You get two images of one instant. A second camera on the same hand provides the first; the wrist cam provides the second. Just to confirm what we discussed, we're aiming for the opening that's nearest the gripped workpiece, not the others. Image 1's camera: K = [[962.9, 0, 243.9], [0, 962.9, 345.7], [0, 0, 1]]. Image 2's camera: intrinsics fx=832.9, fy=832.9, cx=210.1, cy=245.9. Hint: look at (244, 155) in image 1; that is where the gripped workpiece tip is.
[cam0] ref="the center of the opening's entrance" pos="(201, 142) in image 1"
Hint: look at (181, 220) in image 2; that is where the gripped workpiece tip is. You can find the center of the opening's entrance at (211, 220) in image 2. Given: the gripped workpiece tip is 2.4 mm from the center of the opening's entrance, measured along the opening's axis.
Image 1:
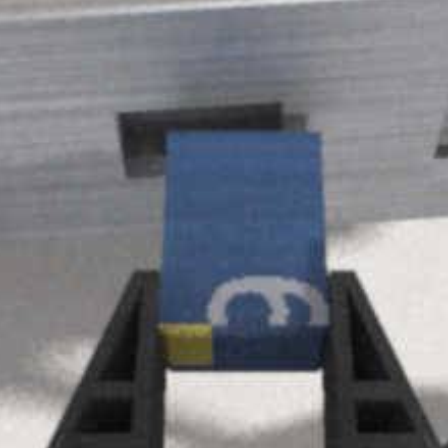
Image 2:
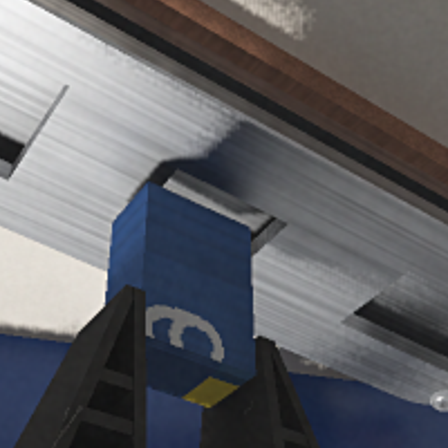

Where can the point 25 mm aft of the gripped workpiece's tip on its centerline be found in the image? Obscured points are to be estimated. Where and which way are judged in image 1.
(244, 352)
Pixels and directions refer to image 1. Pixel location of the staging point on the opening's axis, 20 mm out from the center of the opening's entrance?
(209, 292)
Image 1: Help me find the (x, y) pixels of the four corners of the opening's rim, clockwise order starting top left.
(112, 112), (283, 101), (282, 169), (127, 179)
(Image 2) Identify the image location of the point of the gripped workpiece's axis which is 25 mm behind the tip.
(177, 375)
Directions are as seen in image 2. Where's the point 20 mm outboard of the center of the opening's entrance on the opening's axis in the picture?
(203, 334)
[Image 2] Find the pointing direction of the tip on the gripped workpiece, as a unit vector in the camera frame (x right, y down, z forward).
[0.00, -0.77, 0.63]
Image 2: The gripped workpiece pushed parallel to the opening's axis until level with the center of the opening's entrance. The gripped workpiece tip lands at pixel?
(183, 207)
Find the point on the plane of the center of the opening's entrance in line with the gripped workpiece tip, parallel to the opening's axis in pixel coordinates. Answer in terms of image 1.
(243, 138)
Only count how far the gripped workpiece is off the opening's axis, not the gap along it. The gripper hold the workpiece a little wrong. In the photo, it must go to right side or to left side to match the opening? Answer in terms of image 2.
Right side
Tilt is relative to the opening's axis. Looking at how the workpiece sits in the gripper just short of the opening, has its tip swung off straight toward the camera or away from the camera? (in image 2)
Its tip has swung 2° toward the camera.
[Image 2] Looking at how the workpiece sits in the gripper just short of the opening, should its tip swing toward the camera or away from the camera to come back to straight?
Its tip should swing 2° away from the camera.
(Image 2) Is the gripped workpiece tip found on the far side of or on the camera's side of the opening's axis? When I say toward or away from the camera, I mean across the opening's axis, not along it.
camera's side
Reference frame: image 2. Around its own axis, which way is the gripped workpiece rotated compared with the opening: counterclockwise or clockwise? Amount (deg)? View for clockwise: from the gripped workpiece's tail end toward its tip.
clockwise, 1 degree
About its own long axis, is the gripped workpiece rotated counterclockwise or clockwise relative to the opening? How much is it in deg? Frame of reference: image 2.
clockwise, 1 degree
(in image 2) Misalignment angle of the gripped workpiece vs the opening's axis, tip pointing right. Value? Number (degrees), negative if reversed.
-3
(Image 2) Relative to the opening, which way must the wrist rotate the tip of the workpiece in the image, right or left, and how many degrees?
Right, 3 degrees
